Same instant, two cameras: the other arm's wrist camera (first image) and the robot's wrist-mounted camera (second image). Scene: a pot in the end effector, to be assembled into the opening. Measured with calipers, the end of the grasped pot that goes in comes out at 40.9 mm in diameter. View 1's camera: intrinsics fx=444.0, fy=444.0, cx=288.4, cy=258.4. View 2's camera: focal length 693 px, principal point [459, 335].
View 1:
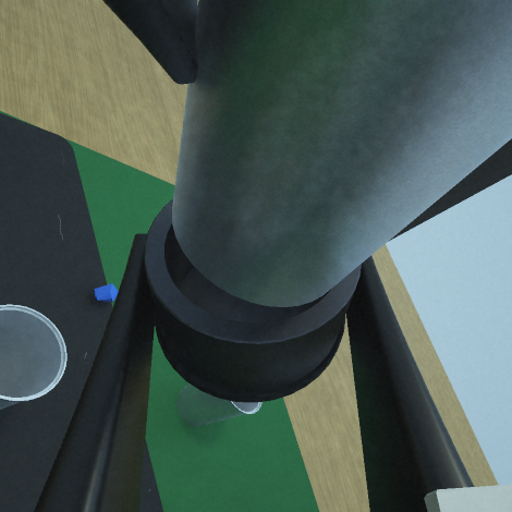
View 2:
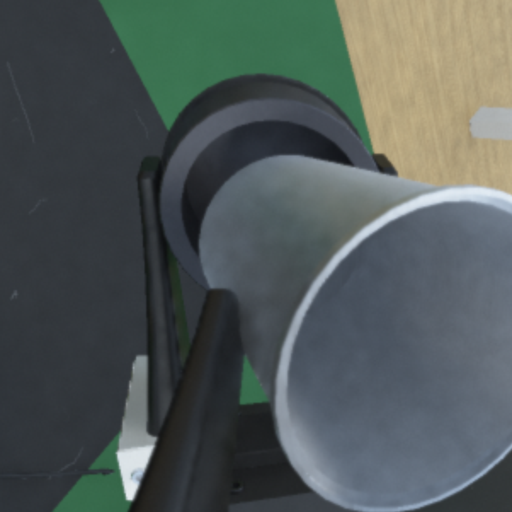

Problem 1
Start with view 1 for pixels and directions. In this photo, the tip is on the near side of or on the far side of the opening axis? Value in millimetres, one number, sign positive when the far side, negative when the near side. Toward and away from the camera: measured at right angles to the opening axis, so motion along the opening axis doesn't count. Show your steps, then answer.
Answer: View 1: tip at [262, 229], opening at [255, 245]
View 2: tip at [287, 242], opening at [277, 213]
Let g be the gap along the axis, d the offset away from view 1's camera, and s the offset to the right in view 1
s ≈ 1.5 mm
In view 1 it looks 3.7 mm out along the axis: 0.63 g + 0.77 d - 0.01 s = 3.7
In view 2 it looks 7.0 mm out along the axis: 0.3 g - 0.93 d + 0.23 s = 7.0
Solving: g = 10.5 mm, d = -3.8 mm
Final answer: -3.8

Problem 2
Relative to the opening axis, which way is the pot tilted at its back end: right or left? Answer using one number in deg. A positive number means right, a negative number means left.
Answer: 18

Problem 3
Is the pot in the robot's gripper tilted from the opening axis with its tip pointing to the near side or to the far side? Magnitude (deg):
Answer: near side, 2 deg

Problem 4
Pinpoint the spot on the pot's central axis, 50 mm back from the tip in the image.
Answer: [381, 16]

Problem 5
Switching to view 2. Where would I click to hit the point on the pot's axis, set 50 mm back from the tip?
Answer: [392, 323]

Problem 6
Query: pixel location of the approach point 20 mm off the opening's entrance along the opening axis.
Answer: [284, 239]

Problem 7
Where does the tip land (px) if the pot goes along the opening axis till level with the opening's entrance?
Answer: [283, 228]

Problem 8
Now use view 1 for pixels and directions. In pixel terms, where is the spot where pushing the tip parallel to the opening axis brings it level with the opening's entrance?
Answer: [260, 257]
